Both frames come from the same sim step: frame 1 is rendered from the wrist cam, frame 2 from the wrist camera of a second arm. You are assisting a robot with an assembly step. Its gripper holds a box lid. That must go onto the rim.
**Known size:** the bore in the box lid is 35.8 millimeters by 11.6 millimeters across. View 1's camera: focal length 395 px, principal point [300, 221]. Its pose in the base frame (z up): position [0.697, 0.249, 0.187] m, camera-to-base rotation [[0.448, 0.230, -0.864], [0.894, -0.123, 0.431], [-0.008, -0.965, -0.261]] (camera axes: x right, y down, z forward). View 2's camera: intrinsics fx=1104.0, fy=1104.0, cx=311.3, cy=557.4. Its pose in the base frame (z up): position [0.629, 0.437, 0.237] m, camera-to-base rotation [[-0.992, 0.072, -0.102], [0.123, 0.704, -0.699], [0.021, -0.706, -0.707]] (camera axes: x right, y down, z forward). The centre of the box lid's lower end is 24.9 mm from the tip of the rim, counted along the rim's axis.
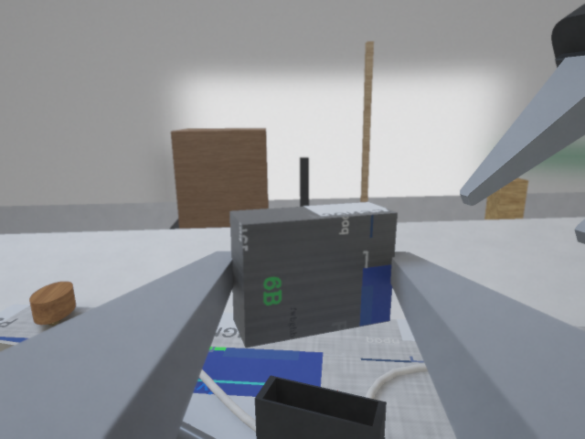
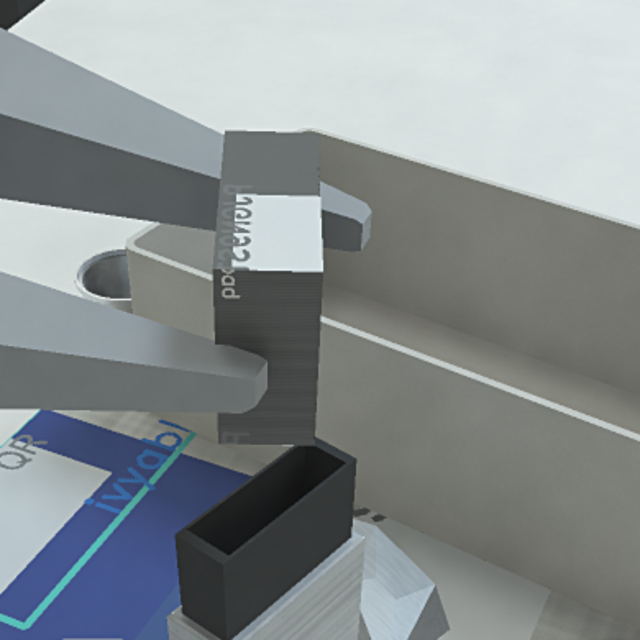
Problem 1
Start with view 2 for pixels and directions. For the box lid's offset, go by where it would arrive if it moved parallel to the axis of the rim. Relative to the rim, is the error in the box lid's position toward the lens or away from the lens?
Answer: Away from the lens
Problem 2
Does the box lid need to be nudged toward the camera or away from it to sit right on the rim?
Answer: Toward it
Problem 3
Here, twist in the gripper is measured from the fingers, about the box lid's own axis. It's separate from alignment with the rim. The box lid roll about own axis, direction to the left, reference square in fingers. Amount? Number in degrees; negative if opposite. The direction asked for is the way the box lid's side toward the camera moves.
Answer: -21
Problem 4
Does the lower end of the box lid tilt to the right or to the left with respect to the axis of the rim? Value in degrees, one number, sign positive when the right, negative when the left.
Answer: -1
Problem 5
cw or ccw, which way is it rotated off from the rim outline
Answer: ccw
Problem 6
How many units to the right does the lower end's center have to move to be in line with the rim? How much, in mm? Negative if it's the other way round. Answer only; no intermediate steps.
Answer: 0.0
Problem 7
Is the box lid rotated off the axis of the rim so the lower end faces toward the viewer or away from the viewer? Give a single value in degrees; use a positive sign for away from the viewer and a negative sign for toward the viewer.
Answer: +1
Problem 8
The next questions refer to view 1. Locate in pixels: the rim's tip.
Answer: [319, 400]
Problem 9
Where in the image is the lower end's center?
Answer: [311, 321]
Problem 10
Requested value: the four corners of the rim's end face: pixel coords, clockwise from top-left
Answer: [270, 375], [386, 401], [380, 430], [254, 398]
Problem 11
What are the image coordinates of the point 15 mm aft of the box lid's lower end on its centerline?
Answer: [312, 266]
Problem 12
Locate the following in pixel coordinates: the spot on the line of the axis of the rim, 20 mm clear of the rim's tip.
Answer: [320, 336]
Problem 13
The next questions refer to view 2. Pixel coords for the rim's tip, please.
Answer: [269, 495]
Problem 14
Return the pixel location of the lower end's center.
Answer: [268, 366]
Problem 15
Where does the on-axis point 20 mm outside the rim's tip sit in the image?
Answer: [268, 401]
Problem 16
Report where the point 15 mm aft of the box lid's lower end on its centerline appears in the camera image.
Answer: [269, 283]
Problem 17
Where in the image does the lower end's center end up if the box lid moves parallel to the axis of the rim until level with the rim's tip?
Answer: [269, 485]
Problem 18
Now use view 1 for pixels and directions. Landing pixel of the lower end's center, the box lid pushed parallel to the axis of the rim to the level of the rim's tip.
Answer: [311, 402]
